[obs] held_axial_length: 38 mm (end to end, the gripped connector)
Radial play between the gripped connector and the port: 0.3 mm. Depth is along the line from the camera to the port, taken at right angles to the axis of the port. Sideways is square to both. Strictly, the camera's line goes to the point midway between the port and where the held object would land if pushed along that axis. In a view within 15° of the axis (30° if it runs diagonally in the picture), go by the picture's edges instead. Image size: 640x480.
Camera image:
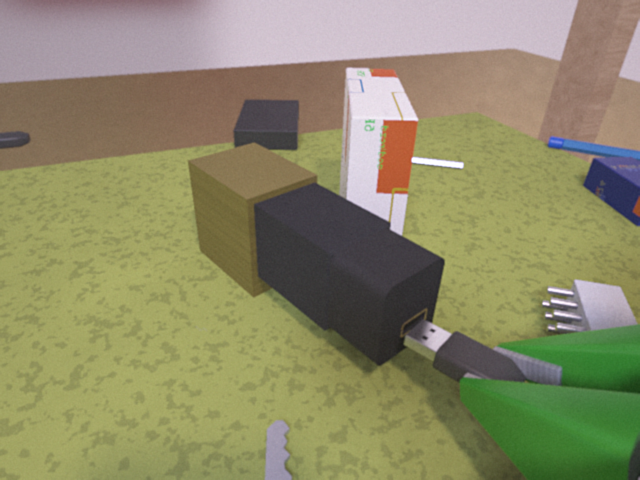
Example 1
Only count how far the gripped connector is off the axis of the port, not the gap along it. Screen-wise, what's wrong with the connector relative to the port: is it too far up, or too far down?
It's too far down on the screen.
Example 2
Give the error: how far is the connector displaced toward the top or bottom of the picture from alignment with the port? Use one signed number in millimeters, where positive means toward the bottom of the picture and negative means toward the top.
+2.7 mm
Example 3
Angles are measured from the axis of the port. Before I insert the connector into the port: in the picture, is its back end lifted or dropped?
Lifted
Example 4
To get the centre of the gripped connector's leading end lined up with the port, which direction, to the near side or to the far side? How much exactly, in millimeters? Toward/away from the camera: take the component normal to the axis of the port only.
far side, 3.4 mm
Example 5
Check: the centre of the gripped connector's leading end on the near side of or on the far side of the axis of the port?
near side
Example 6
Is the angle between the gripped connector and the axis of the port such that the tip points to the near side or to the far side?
near side
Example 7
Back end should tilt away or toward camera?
toward
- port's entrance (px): (414, 322)
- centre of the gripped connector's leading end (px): (413, 331)
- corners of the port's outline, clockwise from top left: (403, 325), (426, 309), (424, 320), (401, 336)
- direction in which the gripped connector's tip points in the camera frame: [-0.76, -0.37, 0.54]
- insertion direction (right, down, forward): [-0.66, -0.42, 0.62]
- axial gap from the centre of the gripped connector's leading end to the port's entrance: 3.0 mm
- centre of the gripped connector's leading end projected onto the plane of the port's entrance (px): (406, 326)
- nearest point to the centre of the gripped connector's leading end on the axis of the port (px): (420, 327)
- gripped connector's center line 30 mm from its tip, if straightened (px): (489, 384)
